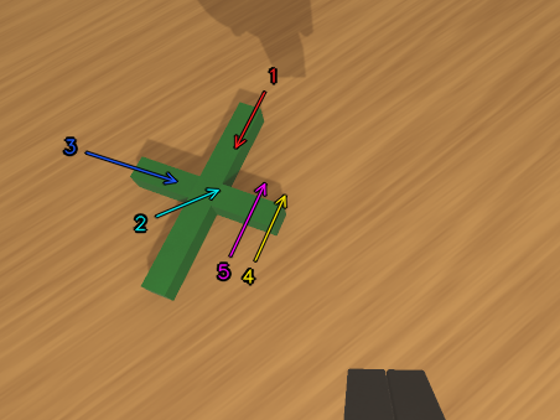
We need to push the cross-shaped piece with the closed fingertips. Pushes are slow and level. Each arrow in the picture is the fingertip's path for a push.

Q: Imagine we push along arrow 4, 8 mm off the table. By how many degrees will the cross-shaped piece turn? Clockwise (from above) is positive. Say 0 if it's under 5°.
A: -25
